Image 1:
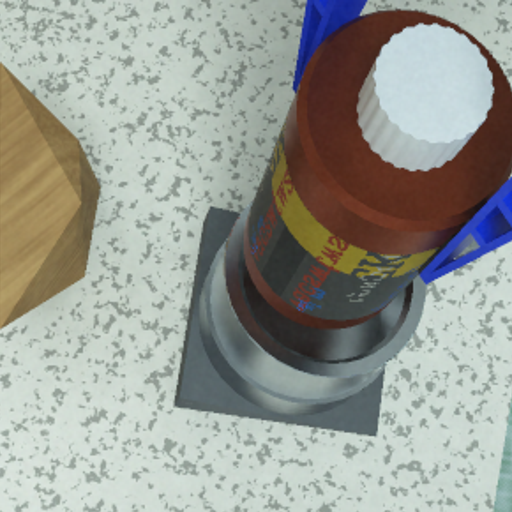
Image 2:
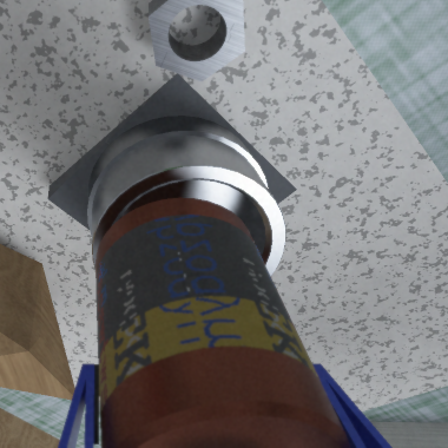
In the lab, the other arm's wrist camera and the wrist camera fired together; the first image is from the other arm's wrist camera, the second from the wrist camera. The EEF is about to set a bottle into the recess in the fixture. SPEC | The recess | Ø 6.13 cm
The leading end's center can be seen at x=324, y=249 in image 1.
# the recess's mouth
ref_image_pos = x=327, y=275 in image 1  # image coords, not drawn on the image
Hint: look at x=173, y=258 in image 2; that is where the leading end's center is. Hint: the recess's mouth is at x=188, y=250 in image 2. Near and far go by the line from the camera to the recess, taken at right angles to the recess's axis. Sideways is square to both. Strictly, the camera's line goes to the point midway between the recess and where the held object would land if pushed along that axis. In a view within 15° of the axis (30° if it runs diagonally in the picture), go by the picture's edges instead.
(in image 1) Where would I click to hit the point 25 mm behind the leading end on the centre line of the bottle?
x=347, y=214

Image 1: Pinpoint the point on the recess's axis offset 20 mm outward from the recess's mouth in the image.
x=347, y=248

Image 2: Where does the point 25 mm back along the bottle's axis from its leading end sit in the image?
x=185, y=310

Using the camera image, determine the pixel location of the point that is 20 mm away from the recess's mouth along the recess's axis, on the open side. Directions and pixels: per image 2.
x=199, y=286

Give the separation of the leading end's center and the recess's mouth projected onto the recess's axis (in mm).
6.2

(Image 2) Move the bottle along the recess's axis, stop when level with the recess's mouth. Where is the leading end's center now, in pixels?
x=170, y=247

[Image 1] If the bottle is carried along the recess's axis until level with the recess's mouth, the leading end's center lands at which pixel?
x=319, y=257

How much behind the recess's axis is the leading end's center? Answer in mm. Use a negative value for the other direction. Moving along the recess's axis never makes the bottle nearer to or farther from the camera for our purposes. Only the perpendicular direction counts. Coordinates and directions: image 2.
-3.2

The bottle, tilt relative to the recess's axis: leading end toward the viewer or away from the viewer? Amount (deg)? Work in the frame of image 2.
3.6° toward

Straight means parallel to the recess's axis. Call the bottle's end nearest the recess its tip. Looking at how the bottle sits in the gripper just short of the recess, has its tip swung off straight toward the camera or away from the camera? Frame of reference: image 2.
Its tip has swung 3.6° toward the camera.
